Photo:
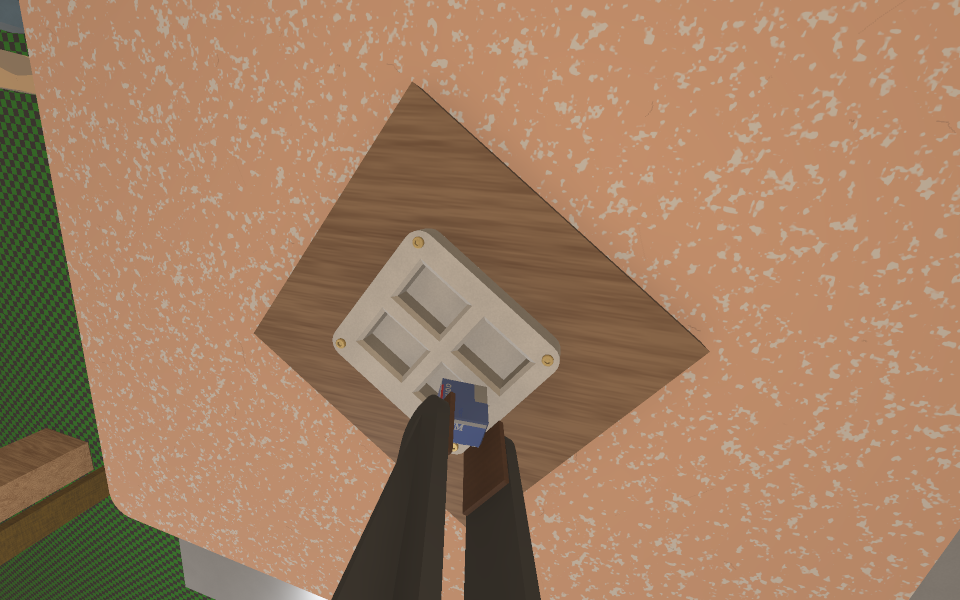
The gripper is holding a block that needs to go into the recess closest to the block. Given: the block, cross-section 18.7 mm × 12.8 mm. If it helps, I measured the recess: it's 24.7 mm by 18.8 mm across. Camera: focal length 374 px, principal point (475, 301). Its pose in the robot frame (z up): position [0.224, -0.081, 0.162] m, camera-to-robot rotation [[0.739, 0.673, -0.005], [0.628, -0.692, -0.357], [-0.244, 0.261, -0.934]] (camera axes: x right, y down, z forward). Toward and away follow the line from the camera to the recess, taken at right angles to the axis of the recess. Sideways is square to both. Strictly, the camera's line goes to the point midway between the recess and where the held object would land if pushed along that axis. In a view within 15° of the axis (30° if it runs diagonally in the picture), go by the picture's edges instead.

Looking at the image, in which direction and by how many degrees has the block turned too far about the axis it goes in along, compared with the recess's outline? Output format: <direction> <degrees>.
counterclockwise 24

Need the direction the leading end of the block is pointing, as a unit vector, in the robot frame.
[-0.32, -0.01, -0.95]

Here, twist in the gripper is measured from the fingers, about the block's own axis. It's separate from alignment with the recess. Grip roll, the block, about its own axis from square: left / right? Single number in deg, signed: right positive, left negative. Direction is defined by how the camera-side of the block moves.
-24

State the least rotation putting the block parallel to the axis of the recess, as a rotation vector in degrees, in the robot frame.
[0, -19, 0]

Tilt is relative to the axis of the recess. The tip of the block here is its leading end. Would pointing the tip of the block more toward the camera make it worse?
Yes

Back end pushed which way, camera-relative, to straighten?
Toward the camera.

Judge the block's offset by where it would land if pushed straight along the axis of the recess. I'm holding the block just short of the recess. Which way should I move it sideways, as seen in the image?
Left.

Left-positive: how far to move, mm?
3 mm

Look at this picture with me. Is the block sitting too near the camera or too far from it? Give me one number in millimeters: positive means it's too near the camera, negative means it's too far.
+9 mm

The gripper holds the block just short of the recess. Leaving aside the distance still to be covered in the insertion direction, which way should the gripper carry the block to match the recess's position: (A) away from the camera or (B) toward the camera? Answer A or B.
A

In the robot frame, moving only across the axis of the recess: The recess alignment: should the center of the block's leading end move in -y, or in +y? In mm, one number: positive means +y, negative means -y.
-9

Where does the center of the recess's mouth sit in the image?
(450, 398)

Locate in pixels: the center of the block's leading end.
(461, 393)

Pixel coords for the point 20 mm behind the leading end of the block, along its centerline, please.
(459, 429)

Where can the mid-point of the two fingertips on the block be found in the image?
(459, 423)

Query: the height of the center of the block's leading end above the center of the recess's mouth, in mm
5 mm

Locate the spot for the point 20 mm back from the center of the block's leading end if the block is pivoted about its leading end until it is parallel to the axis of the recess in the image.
(445, 419)

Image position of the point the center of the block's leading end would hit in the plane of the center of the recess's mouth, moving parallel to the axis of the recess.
(464, 387)
